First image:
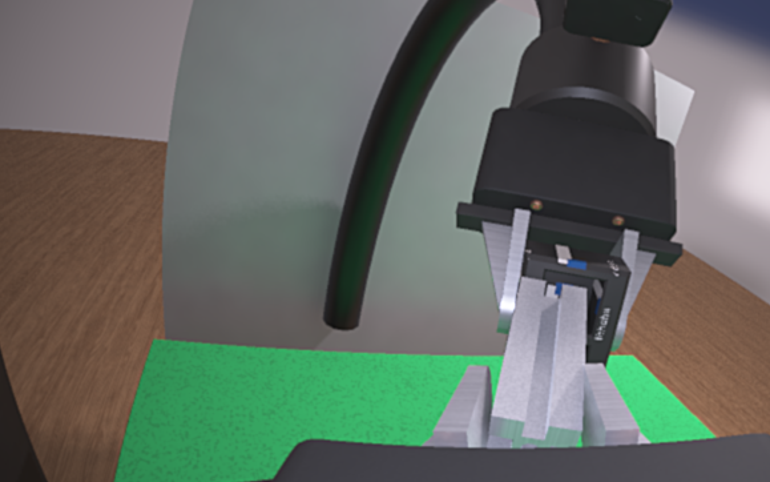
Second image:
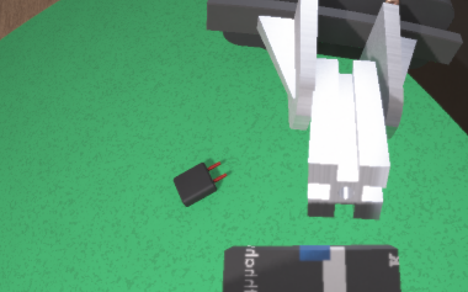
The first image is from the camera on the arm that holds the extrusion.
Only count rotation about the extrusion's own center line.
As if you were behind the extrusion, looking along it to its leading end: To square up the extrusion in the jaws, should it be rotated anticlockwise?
Yes
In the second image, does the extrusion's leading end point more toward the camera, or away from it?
Toward
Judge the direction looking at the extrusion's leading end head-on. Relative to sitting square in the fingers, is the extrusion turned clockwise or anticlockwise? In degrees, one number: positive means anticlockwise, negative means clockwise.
9.4
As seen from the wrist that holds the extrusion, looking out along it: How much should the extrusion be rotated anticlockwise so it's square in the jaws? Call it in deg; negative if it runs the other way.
9.4
